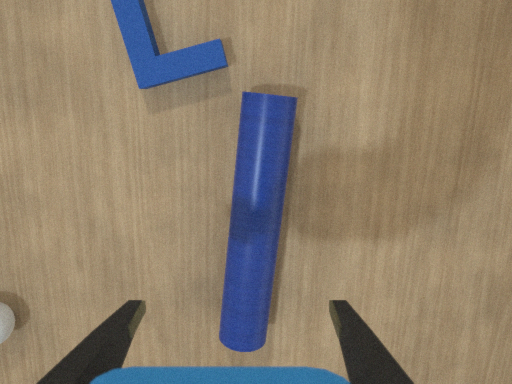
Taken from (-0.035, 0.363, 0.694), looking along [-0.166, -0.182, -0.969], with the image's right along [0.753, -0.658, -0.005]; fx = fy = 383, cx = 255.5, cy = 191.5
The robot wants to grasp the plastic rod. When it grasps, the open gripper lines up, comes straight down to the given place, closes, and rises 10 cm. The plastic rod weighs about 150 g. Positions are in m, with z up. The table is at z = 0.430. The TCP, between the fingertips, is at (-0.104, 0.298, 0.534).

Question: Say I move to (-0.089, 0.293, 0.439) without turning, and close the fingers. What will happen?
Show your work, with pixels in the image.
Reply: Open fingertips: (205, 223) and (326, 223)
Their height above the table: 0.009 m
Way in: clear.
The fingers overlap it by 0.026 m from their tips.
Width at the pads: 0.035 m
Once gripped, the pads press on it about 5° from head-on.
Weight: about 150 g
Center of mass: (255, 225), 0.002 m horizontally from the middle of where it's gripped
The pads can hold that.
Answer: It's held firmly, and lifts cleanly.
